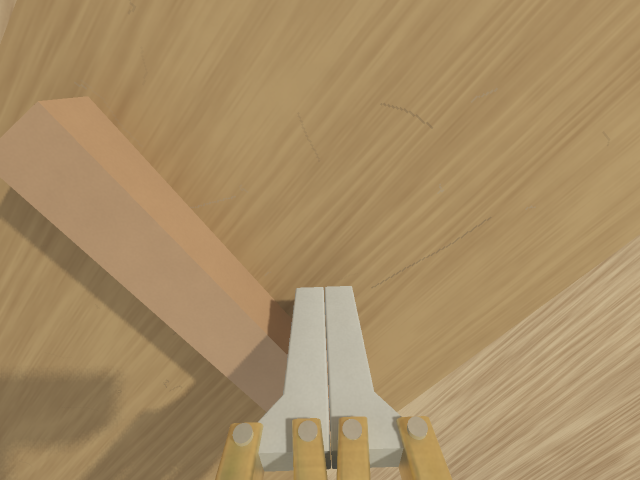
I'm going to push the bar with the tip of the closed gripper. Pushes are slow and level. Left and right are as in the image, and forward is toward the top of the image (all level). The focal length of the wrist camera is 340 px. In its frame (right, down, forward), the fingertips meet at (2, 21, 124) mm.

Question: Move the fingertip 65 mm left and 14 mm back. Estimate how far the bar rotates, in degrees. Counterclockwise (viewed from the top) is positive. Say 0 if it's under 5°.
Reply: -35
